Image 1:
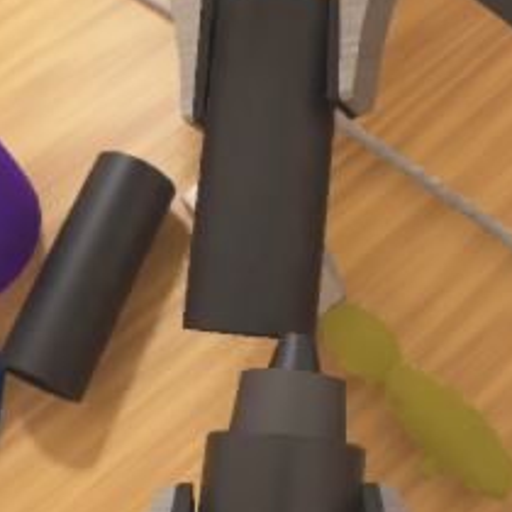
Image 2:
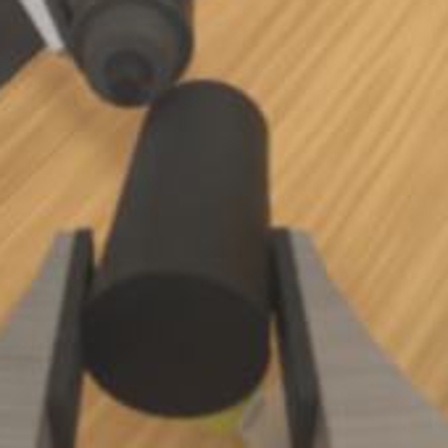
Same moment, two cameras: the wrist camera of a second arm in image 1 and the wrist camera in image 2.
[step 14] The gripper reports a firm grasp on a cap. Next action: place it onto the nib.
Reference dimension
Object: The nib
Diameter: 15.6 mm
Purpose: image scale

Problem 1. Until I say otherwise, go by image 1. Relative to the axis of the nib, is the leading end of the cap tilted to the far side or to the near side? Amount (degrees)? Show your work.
Leading end at (248, 335)
50 mm back along its center line: (280, 21)
If it were straight, that would be at (283, 45)
The difference has a component of 27.8 px to the near side
At about 3.16 px/mm, that's 27.8 / 3.16 = 8.8 mm
Its back end leans asin(8.8 / 50) = 10° that way, so its leading end points to the far side
Answer: 10° to the far side

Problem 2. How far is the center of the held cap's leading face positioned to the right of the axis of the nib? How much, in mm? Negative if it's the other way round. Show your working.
Leading end at (248, 335), nib at (297, 337)
Gap along the axis ≈ 1.8 mm
Pushed straight on, it lands at (247, 347)
Its miss has a component of 49.2 px left
Scale that way ≈ 7.07 px/mm
Offset = 49.2 / 7.07 = 7.0 mm
Answer: -7.0

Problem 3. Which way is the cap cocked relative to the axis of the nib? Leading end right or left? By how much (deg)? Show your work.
Leading end at (248, 335)
50 mm back along its center line: (280, 21)
If it were straight, that would be at (283, 45)
The difference has a component of 4.5 px left
At about 6.04 px/mm, that's 4.5 / 6.04 = 0.7 mm
Its back end leans asin(0.7 / 50) = 1° that way, so its leading end points right
Answer: 1° right

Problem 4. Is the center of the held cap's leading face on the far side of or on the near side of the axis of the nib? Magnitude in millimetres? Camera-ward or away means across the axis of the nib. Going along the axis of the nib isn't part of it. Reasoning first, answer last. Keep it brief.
Image 1: leading end at (248, 335), nib at (297, 337)
Image 2: leading end at (204, 138), nib at (125, 89)
Let g be the gap along the axis, d the offset away from image 1's camera, and s the offset to the right in image 1
s ≈ -7.0 mm
In image 1 it looks -0.6 mm out along the axis: 0.98 g - 0.19 d - 0.01 s = -0.6
In image 2 it looks 5.9 mm out along the axis: 0.52 g + 0.68 d + 0.51 s = 5.9
Solving: g = 1.8 mm, d = 12.6 mm
Answer: 12.6 mm to the far side
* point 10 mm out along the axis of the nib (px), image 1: (305, 265)
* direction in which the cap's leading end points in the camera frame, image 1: [-0.10, 0.98, -0.15]
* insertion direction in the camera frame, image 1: [-0.11, 0.94, -0.32]
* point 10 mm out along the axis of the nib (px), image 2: (121, 126)
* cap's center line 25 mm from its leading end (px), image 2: (193, 219)
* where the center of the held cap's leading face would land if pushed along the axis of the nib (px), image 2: (204, 131)

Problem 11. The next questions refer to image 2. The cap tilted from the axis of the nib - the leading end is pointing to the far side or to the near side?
far side

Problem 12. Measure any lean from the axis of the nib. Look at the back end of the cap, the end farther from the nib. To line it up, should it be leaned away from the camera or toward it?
Away

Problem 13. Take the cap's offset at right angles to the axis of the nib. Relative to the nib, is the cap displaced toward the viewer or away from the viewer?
Away from the viewer

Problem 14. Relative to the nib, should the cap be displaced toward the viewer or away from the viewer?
Toward the viewer
